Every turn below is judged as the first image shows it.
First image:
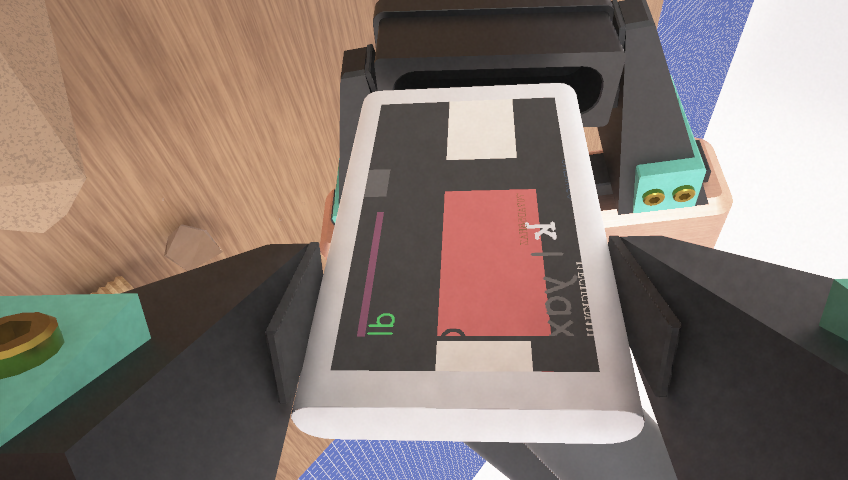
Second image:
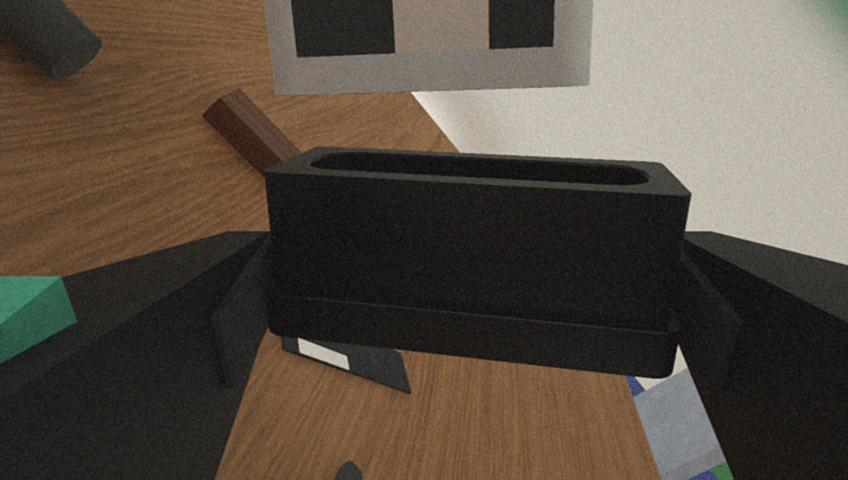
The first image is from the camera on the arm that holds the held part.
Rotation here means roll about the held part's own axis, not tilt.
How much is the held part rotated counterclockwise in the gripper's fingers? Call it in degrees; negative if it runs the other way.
3
